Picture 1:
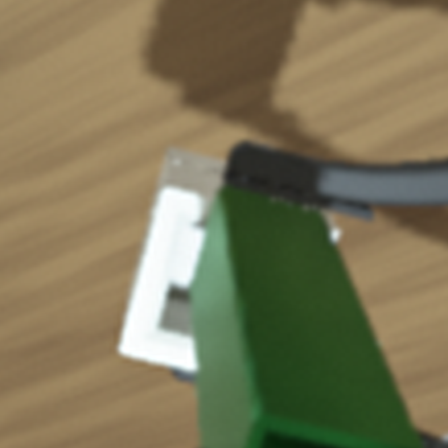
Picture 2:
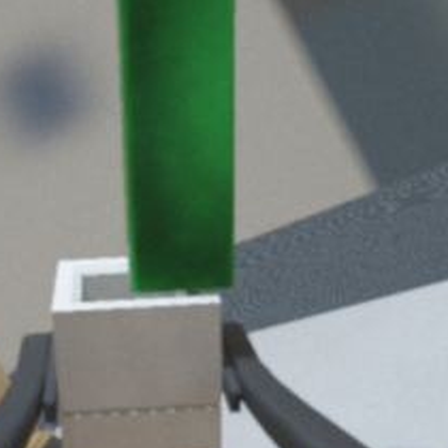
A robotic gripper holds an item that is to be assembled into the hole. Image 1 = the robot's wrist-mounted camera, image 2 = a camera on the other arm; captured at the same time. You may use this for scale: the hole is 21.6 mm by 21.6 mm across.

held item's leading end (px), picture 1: x=257, y=251
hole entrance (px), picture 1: x=228, y=293
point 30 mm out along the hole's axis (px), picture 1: x=233, y=357
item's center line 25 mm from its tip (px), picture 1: x=268, y=300
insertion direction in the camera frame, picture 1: [-0.06, -0.32, 0.94]
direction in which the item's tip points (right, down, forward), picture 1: [-0.08, -0.33, 0.94]
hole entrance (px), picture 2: x=131, y=279
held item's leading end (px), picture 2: x=177, y=273
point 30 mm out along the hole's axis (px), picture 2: x=125, y=136
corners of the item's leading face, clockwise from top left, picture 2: x=126, y=261, x=217, y=256, x=235, y=288, x=131, y=293
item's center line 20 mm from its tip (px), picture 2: x=175, y=178
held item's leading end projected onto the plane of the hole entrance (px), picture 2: x=177, y=281
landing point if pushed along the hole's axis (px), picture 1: x=256, y=248
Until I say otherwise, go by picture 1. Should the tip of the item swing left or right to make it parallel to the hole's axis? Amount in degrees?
1 degree right
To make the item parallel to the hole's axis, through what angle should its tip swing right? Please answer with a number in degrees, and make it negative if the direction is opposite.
1
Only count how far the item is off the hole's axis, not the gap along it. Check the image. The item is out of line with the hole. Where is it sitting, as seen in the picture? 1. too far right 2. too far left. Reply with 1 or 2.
1
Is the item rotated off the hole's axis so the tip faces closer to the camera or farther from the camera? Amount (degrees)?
1 degree closer
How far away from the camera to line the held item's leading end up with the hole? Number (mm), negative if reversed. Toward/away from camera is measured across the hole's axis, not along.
7.8
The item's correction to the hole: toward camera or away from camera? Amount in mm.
Away from camera, 7.8 mm.
